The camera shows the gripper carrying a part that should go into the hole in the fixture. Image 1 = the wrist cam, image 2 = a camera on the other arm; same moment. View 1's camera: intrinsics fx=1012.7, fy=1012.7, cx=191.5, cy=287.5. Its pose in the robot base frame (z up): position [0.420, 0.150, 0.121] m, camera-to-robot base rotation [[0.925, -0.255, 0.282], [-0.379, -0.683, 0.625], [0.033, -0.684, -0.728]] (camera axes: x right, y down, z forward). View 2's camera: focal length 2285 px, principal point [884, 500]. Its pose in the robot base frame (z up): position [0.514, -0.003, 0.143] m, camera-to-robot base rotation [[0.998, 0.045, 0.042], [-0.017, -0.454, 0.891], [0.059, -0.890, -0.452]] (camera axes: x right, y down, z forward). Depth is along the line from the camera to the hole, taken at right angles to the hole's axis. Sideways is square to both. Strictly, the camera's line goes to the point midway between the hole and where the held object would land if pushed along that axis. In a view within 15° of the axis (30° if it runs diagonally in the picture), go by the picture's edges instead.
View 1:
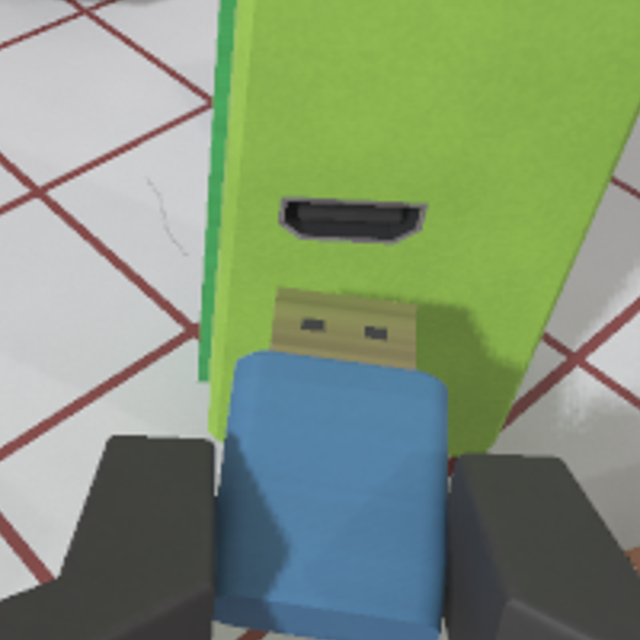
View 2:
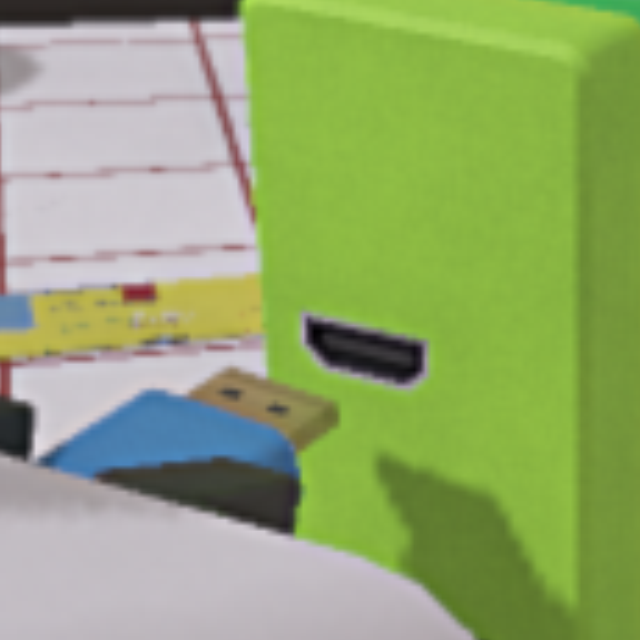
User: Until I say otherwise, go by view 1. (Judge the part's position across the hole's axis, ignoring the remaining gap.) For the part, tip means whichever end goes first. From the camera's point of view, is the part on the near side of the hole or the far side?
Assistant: The far side.
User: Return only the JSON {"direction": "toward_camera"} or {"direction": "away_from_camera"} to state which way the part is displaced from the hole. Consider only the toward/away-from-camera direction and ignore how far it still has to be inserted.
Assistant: {"direction": "away_from_camera"}
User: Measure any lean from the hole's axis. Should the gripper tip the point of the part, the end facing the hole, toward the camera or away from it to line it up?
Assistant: Away from it
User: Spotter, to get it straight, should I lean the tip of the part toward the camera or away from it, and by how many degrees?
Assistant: Away from the camera, 7°
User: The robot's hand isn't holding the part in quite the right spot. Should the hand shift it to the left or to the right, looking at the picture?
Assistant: It should shift it to the right.
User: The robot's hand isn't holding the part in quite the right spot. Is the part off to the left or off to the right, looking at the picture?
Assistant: It's off to the left.
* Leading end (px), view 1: [343, 306]
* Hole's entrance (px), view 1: [350, 221]
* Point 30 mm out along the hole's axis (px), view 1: [374, 452]
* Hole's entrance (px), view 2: [364, 352]
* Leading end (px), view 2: [287, 400]
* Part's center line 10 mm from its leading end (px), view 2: [217, 448]
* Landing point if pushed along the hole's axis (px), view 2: [354, 361]
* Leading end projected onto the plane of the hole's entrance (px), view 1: [336, 229]
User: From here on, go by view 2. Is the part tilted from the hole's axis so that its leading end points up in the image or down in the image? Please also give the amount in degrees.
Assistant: Up, 3°
